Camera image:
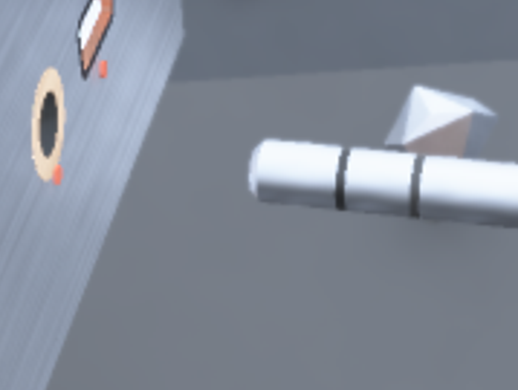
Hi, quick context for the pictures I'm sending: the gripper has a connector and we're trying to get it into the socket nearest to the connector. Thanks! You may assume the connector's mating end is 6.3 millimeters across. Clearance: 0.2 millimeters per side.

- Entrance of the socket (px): [48, 124]
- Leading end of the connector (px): [254, 170]
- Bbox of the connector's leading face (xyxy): [249, 148, 259, 191]
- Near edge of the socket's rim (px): [38, 123]
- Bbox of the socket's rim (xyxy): [38, 90, 57, 158]
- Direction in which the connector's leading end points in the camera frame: [-0.98, -0.13, 0.14]
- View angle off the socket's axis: 74 degrees
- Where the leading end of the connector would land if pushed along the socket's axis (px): [50, 151]

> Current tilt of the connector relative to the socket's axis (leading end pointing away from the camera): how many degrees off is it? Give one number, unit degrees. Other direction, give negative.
3

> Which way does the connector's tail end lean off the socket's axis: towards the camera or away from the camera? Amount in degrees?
3 degrees towards

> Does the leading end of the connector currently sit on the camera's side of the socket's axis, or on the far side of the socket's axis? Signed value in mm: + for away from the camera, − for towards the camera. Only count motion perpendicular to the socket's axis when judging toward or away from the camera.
1.3

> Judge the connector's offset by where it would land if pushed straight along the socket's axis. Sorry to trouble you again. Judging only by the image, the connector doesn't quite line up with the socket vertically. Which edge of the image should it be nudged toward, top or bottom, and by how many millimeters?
Top, 2.7 mm

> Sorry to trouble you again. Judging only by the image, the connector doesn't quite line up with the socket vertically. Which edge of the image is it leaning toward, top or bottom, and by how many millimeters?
Bottom, 2.7 mm

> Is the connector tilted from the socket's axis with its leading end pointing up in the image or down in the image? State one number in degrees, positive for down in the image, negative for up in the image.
-1
